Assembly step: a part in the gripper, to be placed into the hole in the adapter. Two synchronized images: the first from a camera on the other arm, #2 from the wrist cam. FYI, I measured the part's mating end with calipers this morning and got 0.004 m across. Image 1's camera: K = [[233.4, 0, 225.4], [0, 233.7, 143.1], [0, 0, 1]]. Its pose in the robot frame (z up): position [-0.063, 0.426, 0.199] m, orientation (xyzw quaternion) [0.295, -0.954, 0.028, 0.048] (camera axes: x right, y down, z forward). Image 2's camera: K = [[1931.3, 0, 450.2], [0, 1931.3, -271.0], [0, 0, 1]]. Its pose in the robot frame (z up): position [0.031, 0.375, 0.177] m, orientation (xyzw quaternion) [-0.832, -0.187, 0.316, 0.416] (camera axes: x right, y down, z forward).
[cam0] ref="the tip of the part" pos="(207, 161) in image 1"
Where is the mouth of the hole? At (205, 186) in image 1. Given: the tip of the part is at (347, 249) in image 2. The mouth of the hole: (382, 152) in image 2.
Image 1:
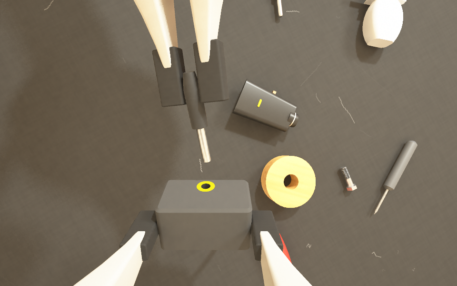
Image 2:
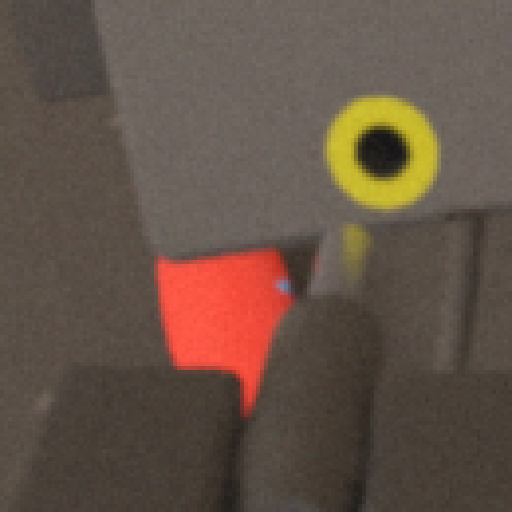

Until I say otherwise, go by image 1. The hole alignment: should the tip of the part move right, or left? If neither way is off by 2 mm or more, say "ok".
ok
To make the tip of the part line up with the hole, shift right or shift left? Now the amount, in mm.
1.2 mm left
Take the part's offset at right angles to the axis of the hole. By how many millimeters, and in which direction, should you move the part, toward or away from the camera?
3.3 mm toward the camera
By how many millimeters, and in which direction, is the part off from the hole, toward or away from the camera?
3.3 mm away from the camera
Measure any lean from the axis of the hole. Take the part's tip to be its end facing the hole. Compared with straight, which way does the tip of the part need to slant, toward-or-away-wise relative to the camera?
Away from the camera
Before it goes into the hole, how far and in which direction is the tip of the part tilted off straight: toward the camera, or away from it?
3° toward the camera
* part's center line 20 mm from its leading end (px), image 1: (199, 122)
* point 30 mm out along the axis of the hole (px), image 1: (203, 128)
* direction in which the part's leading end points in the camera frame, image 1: [0.15, 0.91, 0.38]
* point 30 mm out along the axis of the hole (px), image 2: (283, 297)
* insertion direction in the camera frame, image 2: [0.17, -0.09, 0.98]
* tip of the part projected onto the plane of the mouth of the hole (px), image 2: (381, 196)
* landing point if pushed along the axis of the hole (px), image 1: (207, 182)
